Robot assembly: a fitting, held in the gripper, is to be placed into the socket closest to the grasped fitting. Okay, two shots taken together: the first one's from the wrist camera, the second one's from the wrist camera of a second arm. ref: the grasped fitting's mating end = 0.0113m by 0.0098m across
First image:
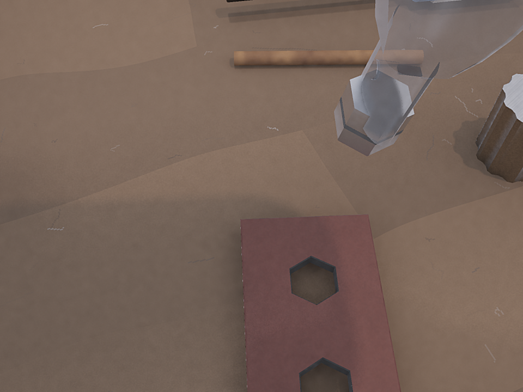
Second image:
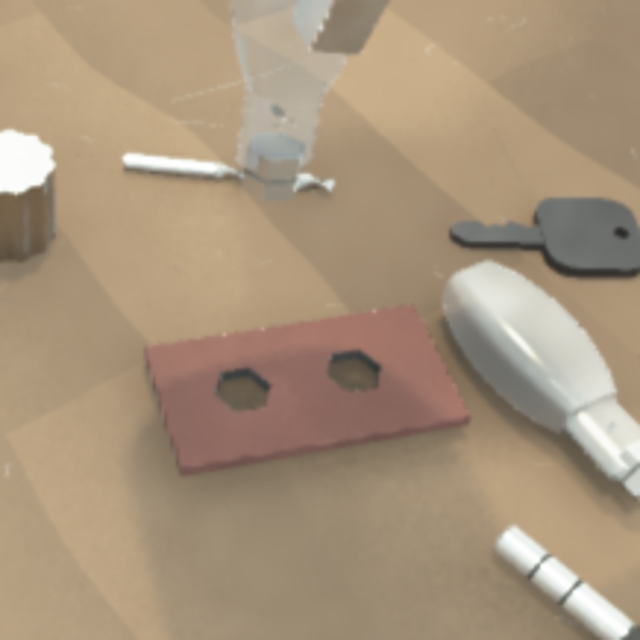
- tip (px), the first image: (362, 129)
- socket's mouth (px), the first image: (313, 279)
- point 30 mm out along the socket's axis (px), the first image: (326, 216)
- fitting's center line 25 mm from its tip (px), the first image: (428, 17)
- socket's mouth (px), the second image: (242, 389)
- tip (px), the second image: (270, 187)
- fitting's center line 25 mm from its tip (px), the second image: (288, 62)
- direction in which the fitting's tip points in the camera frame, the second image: [-0.05, 0.77, 0.64]
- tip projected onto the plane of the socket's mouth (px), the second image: (239, 378)
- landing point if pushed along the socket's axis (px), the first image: (325, 279)
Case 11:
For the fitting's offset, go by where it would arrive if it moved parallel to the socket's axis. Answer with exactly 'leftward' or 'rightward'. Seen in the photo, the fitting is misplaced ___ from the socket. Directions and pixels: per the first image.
rightward
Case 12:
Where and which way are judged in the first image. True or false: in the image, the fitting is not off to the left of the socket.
True
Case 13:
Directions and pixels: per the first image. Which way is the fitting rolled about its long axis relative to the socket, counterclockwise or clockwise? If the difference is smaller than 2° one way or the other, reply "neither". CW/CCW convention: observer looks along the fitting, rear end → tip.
neither
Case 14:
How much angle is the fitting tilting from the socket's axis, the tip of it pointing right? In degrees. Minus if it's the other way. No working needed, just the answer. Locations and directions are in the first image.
-11
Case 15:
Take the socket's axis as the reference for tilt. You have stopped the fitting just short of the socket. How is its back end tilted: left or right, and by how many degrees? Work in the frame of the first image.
Right, 11°
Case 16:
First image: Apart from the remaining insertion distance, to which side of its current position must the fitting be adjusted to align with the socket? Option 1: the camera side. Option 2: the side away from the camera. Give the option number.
1
